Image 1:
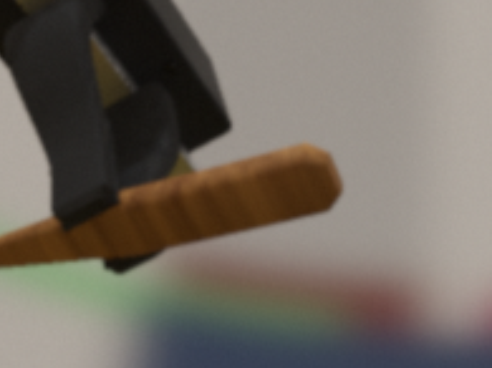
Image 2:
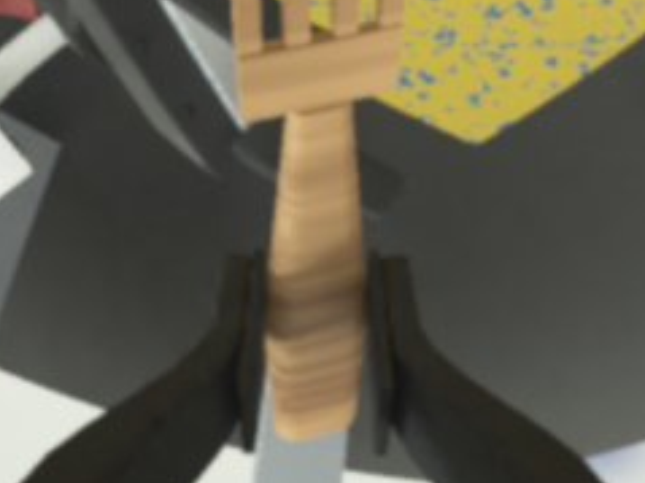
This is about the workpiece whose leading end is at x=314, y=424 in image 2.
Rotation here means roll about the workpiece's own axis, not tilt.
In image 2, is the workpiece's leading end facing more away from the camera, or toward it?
Away
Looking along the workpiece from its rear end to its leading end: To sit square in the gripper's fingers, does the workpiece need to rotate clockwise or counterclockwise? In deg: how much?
18° clockwise
